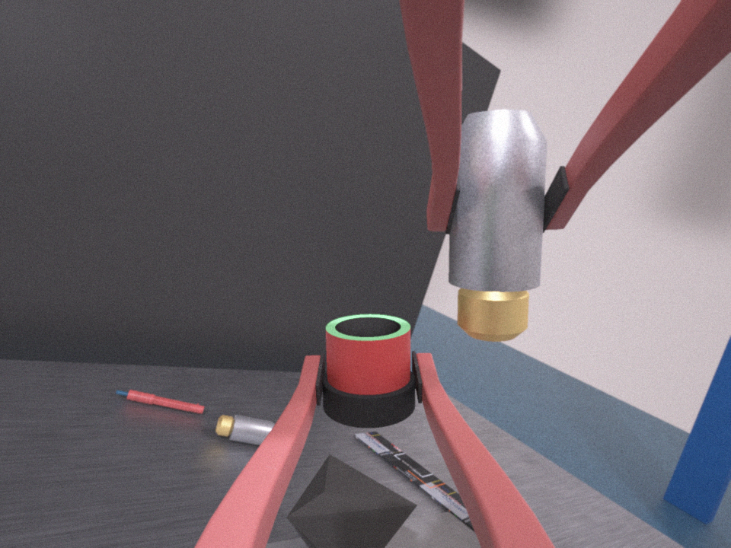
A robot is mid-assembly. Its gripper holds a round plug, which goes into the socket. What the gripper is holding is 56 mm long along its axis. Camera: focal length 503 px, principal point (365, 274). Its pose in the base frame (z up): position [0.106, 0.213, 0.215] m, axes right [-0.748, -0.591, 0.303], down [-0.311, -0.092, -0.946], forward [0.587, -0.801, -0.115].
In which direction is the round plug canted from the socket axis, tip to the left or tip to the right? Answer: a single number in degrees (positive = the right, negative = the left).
0

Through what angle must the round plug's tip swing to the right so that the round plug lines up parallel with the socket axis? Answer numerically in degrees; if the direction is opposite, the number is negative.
0

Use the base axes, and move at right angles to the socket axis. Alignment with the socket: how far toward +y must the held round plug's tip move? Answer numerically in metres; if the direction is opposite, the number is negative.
0.0125

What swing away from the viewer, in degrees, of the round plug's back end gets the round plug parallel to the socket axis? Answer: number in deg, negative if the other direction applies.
-1

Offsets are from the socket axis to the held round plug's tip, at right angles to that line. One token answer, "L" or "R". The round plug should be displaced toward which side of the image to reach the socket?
L

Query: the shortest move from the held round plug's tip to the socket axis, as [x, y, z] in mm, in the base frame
[29.7, 12.5, -9.6]

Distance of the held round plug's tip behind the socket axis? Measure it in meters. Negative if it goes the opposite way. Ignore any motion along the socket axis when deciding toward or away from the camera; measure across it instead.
-0.0045

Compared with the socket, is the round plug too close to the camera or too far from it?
Too close

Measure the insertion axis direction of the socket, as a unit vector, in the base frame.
[-0.20, -0.26, -0.95]
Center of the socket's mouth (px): (368, 326)
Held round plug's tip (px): (491, 334)
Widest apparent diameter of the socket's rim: 66 px
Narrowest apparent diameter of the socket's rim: 20 px
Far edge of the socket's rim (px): (371, 317)
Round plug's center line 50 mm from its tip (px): (498, 138)
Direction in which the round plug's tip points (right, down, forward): [0.02, 0.98, 0.19]
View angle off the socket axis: 72°

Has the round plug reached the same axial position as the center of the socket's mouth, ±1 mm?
Yes
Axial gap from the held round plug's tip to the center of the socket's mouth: 0.0002 m
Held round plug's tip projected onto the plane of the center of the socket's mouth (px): (491, 334)
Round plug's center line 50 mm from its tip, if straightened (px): (499, 137)
